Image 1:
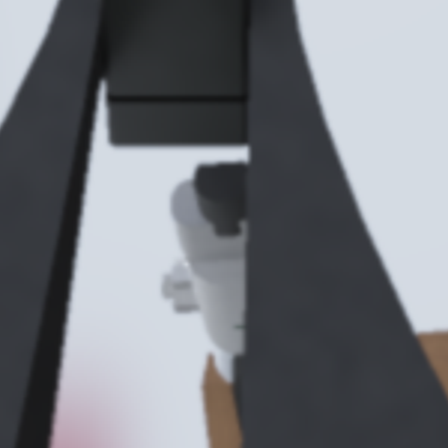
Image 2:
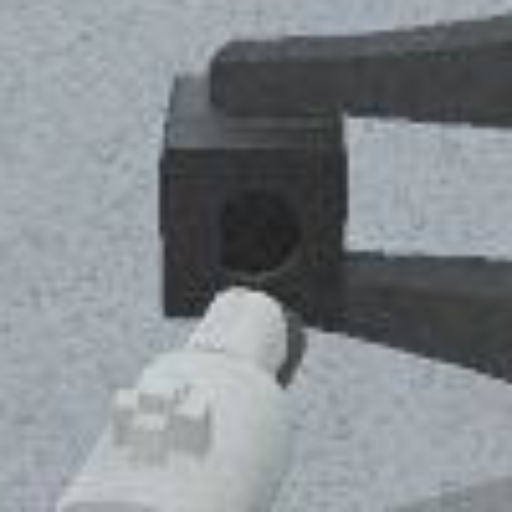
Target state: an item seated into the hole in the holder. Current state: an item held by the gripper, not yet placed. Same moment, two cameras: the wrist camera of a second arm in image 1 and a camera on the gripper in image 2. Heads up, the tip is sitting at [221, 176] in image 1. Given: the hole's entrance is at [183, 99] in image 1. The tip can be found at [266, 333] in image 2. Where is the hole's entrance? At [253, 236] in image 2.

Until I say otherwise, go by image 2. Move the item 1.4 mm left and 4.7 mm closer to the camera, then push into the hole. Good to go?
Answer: Not yet. Tilt the item's tail end 16° right and 6° closer to the camera, pivoting on its tip. Then make that move, and slide it straight in.

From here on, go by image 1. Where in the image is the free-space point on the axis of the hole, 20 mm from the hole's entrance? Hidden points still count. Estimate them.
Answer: [187, 217]

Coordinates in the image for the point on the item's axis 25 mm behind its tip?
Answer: [242, 269]

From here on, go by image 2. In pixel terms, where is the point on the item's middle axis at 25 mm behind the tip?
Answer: [178, 489]

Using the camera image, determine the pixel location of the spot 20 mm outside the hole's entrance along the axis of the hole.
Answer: [250, 326]

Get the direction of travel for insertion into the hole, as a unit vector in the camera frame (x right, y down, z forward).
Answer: [-0.01, -0.37, 0.93]

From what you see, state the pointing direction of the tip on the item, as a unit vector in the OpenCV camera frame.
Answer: [0.26, -0.44, 0.86]

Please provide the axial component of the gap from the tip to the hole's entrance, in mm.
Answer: 11.5 mm

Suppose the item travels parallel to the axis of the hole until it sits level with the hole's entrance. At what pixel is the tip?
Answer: [267, 282]

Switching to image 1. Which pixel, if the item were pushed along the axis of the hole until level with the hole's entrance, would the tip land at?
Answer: [219, 106]
